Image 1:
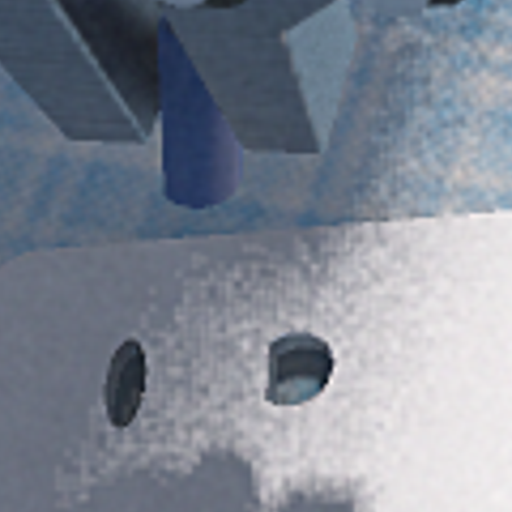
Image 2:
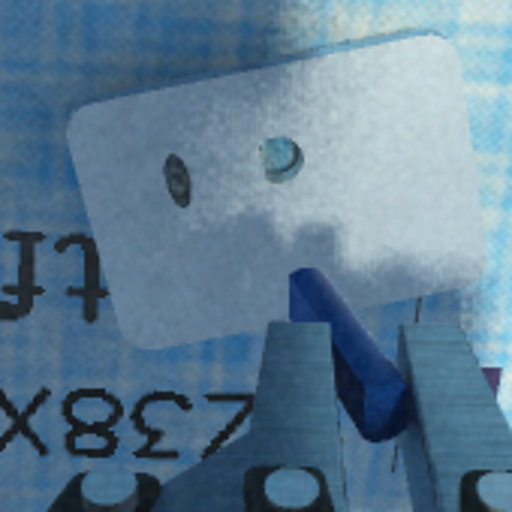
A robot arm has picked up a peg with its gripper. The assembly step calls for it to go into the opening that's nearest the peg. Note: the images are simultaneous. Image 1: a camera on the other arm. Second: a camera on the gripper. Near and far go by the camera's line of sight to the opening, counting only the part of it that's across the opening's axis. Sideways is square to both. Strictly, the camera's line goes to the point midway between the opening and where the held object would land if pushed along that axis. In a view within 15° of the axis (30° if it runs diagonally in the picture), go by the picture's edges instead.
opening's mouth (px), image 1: (292, 368)
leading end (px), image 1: (198, 172)
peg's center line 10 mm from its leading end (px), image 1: (197, 107)
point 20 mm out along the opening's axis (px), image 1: (248, 273)
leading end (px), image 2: (304, 294)
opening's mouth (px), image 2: (278, 160)
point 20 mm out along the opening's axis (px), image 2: (290, 221)
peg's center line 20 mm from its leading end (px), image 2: (365, 384)
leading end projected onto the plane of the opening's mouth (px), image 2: (277, 160)
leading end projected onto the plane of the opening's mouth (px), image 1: (291, 368)
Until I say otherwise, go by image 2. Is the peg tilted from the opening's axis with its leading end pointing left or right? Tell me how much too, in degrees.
left, 12°
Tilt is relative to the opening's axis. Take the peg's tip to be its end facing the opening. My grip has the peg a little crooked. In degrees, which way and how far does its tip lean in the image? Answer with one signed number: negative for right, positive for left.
12°
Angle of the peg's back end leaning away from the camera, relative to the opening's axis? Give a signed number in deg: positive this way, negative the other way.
-1
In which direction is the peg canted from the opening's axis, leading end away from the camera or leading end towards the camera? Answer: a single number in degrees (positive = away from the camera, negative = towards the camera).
1
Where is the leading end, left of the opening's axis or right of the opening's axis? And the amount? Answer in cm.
0.0 cm
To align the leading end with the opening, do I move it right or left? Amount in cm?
0.0 cm
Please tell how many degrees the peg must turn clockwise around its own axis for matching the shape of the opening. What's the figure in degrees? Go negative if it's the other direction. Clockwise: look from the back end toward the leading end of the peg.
-12
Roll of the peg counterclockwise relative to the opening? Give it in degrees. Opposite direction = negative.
-12
